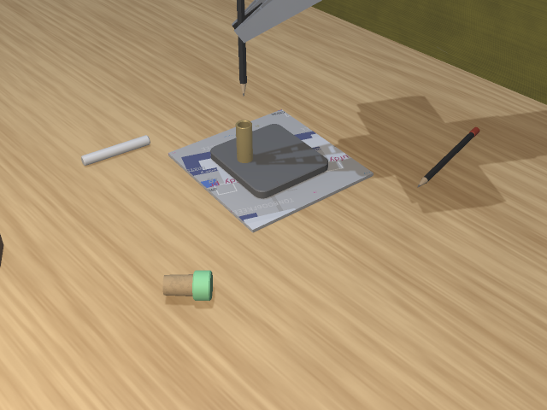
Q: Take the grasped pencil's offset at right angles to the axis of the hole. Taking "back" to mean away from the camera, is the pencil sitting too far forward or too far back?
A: too far forward

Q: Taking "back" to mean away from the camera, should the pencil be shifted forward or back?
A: back

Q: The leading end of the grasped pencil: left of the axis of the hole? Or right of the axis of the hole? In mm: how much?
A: 0.7 mm right

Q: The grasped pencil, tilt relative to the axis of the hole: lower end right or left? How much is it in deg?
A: 0.1° right

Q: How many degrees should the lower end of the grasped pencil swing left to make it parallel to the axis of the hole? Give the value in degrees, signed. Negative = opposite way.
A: 0.1
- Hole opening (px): (243, 124)
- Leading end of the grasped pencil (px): (243, 96)
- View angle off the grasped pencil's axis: 60.3°
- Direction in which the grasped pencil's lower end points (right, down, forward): [0.00, 0.78, 0.62]
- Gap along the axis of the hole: 30.8 mm
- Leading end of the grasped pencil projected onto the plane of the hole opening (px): (244, 126)
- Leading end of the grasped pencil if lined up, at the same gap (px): (242, 93)
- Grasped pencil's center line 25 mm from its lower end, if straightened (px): (242, 70)
